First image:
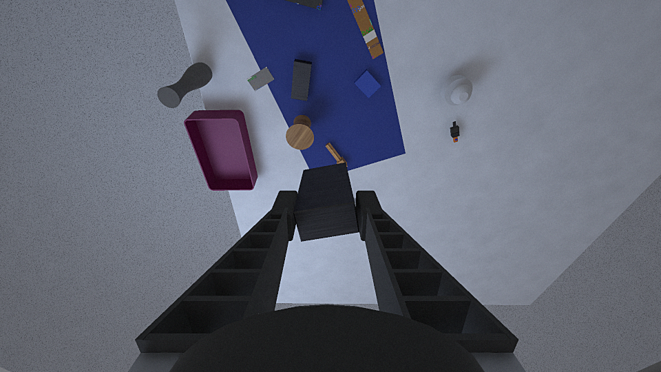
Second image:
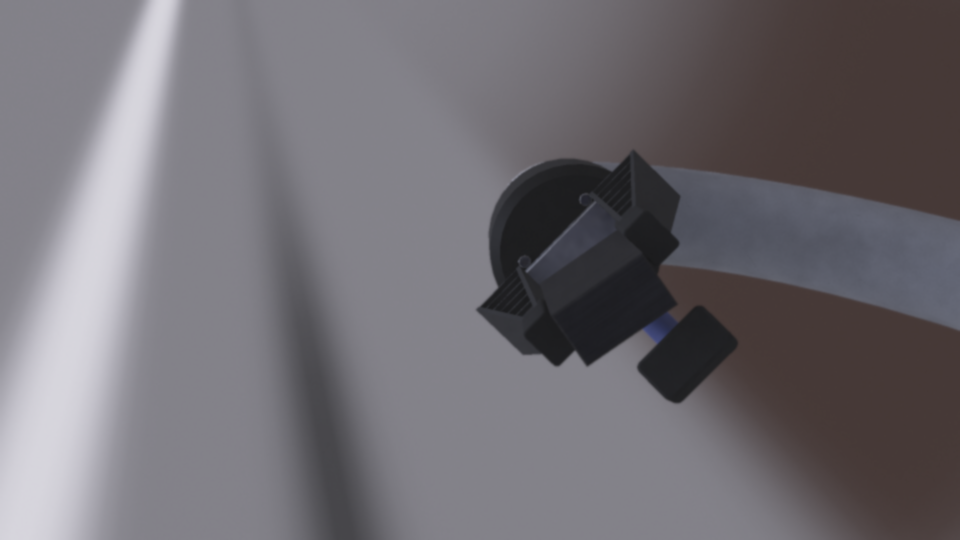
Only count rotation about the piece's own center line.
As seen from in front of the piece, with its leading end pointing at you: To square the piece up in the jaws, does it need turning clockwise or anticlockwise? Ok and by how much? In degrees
11 deg anticlockwise

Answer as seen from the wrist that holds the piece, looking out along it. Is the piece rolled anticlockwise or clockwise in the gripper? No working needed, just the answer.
anticlockwise

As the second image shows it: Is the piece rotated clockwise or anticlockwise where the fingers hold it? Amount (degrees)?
11 deg clockwise
